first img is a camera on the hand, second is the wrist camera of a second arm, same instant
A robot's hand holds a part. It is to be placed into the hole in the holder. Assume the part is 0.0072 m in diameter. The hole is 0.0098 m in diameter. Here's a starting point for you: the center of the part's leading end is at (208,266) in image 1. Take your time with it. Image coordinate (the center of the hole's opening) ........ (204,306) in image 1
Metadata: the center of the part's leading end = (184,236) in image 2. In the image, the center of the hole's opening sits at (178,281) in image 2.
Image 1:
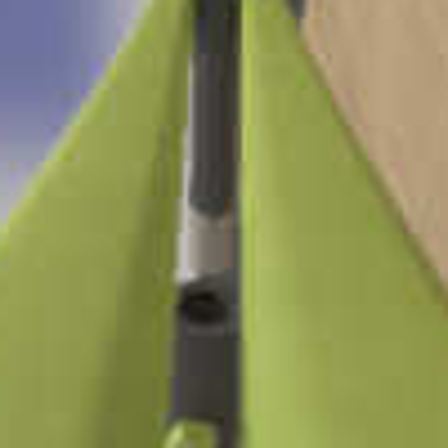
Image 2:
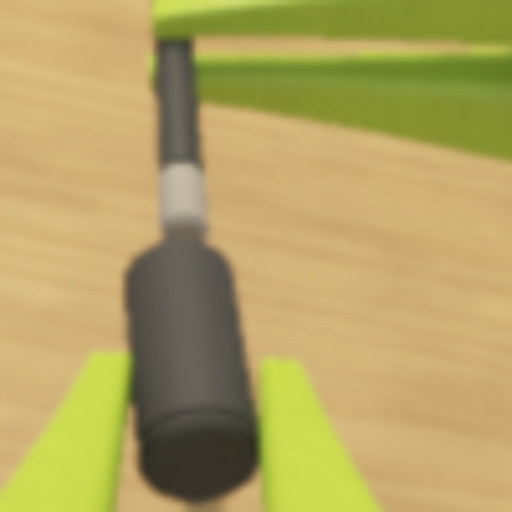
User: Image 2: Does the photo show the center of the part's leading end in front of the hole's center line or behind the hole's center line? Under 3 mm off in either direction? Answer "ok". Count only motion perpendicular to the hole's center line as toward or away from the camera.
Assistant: ok
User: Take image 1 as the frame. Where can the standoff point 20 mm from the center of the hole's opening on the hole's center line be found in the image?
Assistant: (207,216)
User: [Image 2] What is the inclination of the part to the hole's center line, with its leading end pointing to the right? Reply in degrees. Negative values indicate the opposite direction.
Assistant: -2
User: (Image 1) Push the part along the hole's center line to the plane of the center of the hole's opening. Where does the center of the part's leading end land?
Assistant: (206,313)
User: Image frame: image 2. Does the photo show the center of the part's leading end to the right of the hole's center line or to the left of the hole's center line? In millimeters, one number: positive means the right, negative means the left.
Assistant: 1.7
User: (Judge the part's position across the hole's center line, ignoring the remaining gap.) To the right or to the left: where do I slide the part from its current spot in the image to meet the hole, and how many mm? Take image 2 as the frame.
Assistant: To the left, 1.7 mm
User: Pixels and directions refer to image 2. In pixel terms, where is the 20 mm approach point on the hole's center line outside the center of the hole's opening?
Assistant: (168,194)
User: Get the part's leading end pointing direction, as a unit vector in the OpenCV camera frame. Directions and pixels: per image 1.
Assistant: [-0.03, 0.89, 0.45]
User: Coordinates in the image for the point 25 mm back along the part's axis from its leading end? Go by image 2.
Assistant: (178,136)
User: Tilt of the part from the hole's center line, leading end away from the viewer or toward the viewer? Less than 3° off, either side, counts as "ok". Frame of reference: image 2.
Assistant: ok
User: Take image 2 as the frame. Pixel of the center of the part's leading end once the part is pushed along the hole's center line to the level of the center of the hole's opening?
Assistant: (190,284)
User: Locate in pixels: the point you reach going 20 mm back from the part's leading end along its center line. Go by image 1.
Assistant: (211,174)
